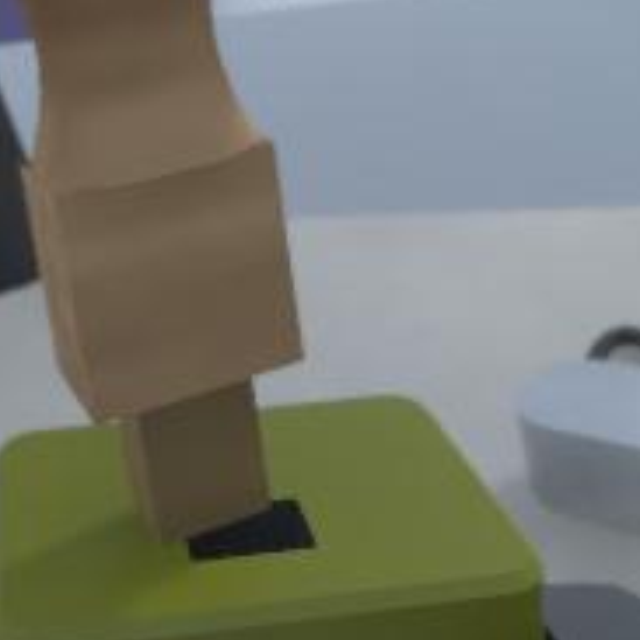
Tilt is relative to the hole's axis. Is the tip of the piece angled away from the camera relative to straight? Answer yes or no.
yes
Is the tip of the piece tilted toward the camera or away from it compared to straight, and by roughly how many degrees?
Away from the camera, 2°
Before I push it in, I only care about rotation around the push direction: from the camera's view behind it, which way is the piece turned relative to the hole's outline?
Counterclockwise
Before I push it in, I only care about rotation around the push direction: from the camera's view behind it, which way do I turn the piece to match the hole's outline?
Clockwise
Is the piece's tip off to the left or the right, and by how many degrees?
The right, 6°
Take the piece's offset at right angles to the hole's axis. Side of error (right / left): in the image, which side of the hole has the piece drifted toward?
Left
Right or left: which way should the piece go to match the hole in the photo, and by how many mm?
Right, 2.3 mm
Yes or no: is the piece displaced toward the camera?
No
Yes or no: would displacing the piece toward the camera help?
Yes
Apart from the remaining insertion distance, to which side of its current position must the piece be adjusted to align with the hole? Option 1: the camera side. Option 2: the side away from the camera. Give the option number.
1
